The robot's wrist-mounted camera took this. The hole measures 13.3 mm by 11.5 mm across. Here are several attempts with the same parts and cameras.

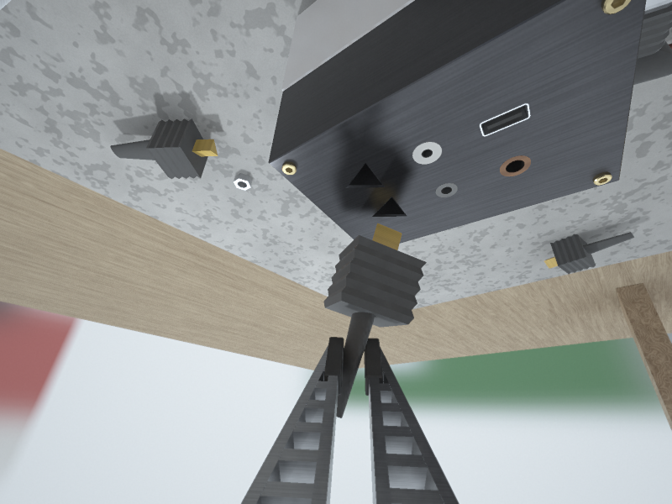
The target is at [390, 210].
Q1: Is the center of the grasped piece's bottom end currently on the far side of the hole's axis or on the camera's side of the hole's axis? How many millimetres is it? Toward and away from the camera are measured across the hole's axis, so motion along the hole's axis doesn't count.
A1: Far side, 6.2 mm
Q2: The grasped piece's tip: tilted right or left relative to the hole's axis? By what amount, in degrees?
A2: Right, 16°
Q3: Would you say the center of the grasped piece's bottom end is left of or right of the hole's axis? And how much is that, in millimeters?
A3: Left, 2.0 mm
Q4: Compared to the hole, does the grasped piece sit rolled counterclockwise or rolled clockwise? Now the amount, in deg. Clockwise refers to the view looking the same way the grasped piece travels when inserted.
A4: Counterclockwise, 39°
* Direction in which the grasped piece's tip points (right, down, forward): [0.29, -0.91, 0.30]

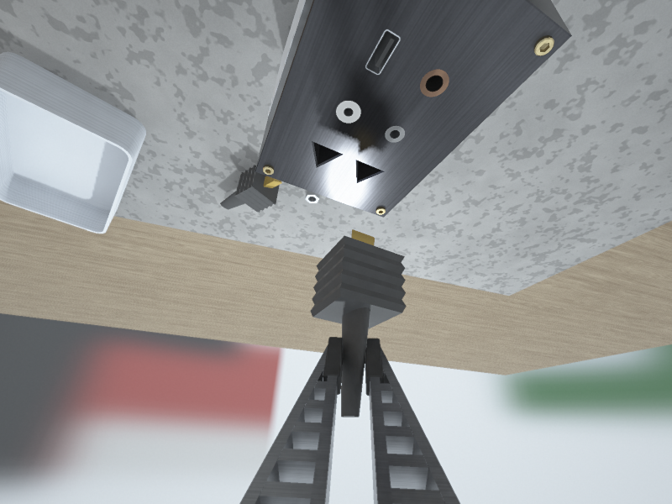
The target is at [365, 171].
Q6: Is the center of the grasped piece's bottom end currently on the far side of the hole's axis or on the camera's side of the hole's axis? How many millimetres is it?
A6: Far side, 13.3 mm
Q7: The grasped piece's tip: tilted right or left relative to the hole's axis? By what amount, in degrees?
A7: Right, 2°
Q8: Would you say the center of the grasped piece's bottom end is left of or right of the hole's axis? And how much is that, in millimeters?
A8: Left, 2.3 mm
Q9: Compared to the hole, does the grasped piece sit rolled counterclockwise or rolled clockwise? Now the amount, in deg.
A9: 0°
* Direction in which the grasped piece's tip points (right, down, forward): [0.08, -0.87, 0.49]

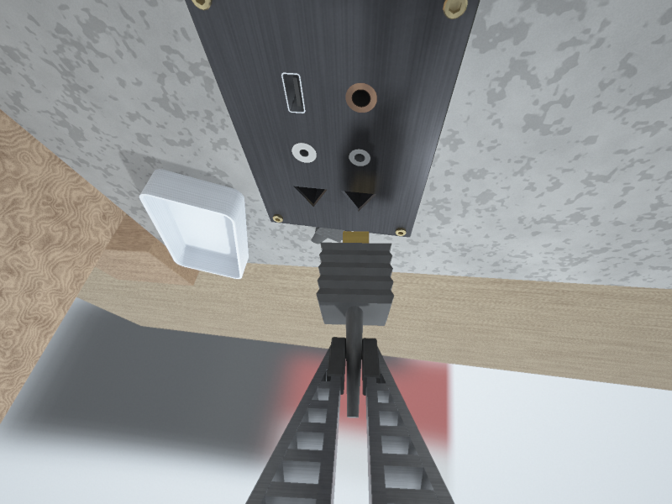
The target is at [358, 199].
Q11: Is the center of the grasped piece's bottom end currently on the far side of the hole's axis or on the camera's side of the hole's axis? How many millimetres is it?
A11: Far side, 12.7 mm
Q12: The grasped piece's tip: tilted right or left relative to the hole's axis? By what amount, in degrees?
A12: Left, 7°
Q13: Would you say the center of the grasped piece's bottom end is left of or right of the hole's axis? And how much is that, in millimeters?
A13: Right, 1.5 mm
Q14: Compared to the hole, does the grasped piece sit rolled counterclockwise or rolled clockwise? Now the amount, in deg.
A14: 0°
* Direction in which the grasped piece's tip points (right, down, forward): [0.04, -0.88, 0.48]

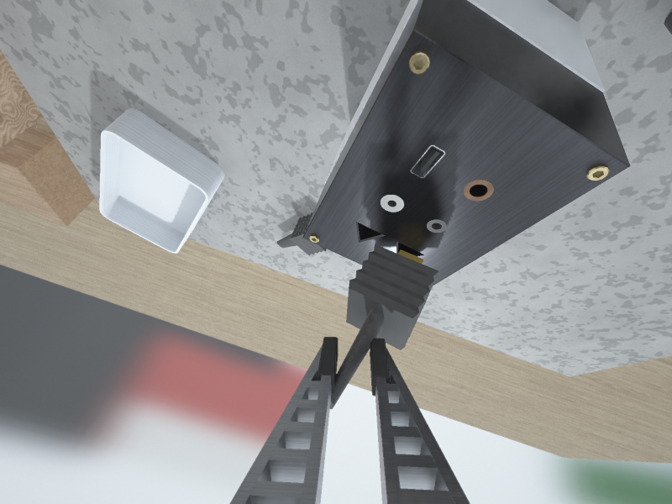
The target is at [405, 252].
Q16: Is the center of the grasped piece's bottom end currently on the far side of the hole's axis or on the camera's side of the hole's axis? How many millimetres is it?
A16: Far side, 1.2 mm
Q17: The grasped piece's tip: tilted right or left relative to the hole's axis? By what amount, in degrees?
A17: Right, 15°
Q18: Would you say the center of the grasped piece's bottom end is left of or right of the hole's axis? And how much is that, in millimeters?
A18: Right, 2.9 mm
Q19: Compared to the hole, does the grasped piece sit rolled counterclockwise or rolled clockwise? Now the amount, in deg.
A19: Counterclockwise, 23°
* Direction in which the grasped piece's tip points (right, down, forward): [0.50, -0.66, 0.56]

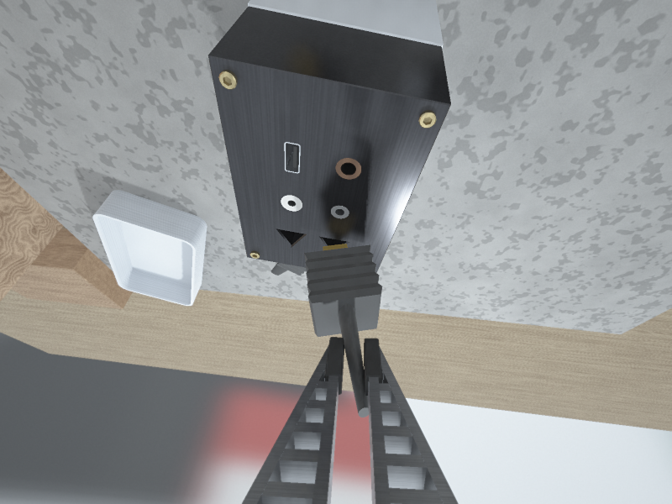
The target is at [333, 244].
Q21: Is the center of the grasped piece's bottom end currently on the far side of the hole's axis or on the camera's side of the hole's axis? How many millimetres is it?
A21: Camera's side, 1.7 mm
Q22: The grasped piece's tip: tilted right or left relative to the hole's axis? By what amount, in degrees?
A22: Left, 14°
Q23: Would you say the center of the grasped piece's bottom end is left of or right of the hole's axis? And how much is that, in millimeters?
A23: Right, 1.1 mm
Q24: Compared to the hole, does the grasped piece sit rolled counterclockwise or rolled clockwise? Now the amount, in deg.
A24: Counterclockwise, 9°
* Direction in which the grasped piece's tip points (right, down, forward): [-0.14, -0.75, 0.65]

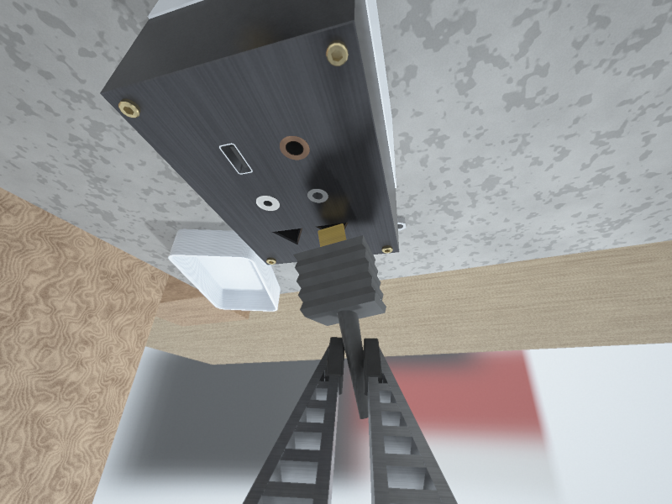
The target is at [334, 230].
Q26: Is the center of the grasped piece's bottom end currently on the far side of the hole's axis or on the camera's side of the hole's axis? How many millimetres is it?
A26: Camera's side, 2.9 mm
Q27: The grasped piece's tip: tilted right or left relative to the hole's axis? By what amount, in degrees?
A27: Left, 12°
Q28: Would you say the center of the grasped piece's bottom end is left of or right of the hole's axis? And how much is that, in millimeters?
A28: Left, 0.8 mm
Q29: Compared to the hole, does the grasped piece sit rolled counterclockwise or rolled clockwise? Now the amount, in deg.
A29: Counterclockwise, 1°
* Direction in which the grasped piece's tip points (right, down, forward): [-0.17, -0.92, 0.36]

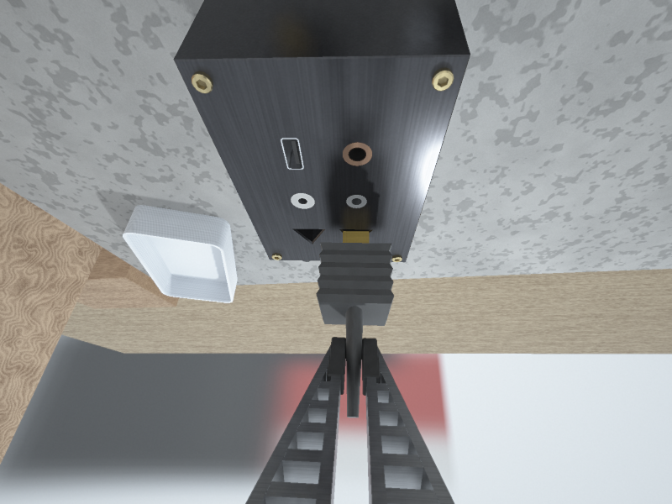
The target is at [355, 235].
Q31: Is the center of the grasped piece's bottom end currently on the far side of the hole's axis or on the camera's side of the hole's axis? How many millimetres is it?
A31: 0.0 mm
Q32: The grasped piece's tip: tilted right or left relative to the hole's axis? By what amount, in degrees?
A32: 0°
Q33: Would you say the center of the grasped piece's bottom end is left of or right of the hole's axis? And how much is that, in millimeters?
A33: 0.0 mm
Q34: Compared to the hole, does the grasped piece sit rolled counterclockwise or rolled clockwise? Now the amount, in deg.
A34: 0°
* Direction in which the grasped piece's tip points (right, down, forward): [0.04, -0.88, 0.48]

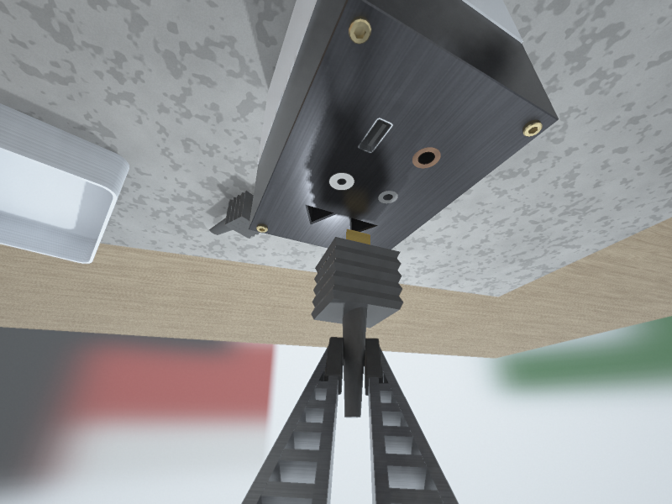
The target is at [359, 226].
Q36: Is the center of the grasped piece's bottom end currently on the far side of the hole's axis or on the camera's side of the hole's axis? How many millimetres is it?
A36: Camera's side, 1.3 mm
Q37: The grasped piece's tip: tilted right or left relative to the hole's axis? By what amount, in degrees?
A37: Right, 3°
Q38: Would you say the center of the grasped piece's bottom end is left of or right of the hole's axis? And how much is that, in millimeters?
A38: Left, 2.0 mm
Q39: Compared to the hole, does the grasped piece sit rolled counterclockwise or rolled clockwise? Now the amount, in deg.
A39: Counterclockwise, 7°
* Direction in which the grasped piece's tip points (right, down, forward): [0.04, -0.88, 0.48]
